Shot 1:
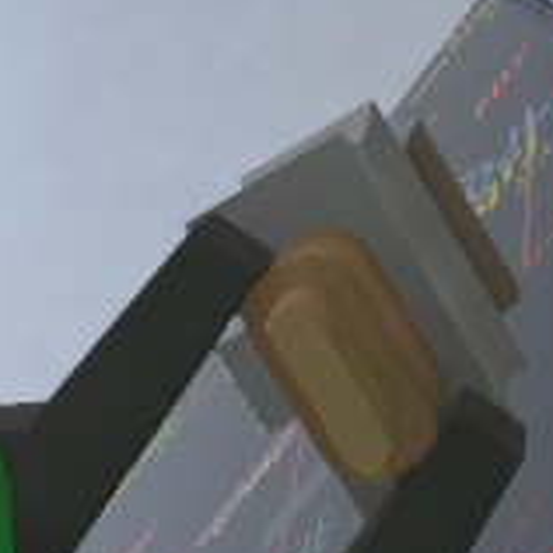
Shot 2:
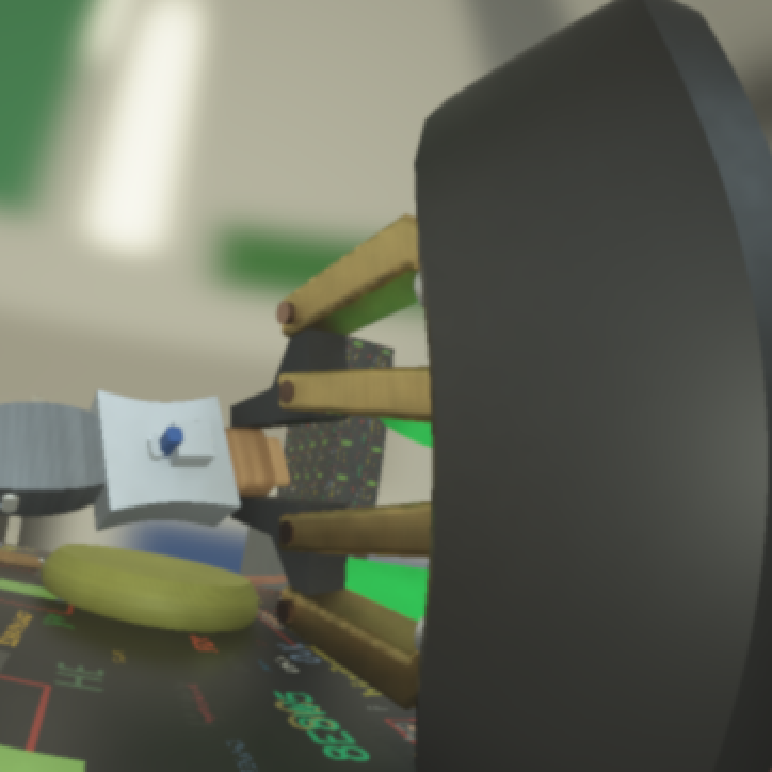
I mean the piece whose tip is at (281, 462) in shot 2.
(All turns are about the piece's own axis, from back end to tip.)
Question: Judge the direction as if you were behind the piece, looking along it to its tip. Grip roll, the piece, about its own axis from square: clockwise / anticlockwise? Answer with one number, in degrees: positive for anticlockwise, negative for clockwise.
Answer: 25
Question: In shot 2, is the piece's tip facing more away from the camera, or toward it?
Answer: Away
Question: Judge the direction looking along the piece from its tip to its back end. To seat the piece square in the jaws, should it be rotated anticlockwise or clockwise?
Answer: Anticlockwise
